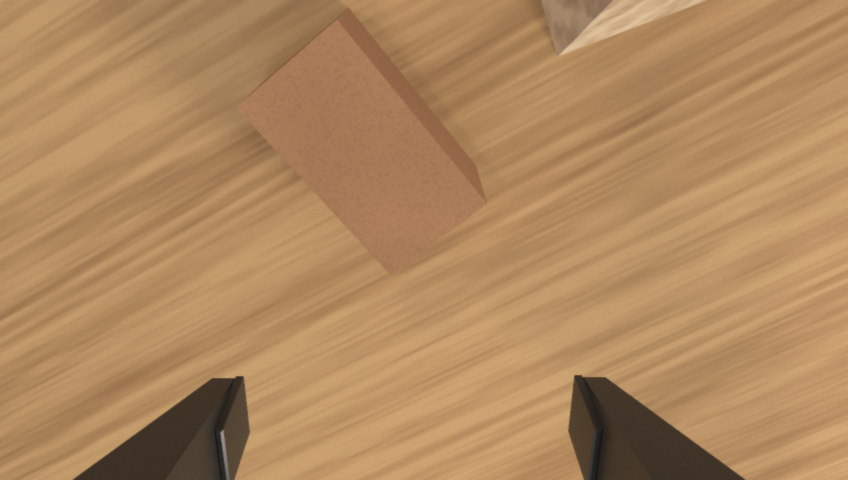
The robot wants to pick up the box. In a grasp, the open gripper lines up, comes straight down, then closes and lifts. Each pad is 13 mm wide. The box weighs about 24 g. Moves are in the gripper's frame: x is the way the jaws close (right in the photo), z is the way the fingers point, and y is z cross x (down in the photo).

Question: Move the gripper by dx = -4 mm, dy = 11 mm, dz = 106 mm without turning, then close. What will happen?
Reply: It slips out as the fingers close.

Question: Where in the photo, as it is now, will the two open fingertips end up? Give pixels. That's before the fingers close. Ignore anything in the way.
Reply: (306, 237) and (488, 237)

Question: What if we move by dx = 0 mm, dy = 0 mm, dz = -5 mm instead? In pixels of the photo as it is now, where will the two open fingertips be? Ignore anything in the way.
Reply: (240, 422) and (577, 421)

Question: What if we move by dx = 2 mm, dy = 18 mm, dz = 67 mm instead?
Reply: (310, 313) and (522, 313)

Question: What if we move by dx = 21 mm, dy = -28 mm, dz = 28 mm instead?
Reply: (363, 211) and (652, 212)
